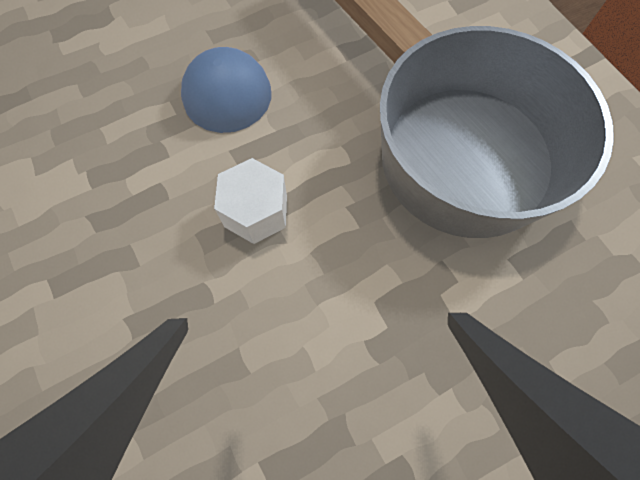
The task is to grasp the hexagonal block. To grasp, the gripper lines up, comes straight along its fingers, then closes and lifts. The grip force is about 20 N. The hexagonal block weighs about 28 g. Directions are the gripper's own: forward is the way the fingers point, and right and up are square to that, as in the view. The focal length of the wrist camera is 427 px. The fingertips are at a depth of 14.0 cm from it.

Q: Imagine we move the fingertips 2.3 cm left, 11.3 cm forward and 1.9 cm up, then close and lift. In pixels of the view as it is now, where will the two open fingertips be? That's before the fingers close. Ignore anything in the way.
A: [201, 207] and [349, 204]

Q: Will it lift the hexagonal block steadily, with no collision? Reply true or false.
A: true

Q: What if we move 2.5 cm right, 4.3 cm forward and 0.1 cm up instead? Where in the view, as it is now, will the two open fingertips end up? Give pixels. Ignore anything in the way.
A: [276, 276] and [476, 272]

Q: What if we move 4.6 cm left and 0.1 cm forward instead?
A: [48, 325] and [307, 320]
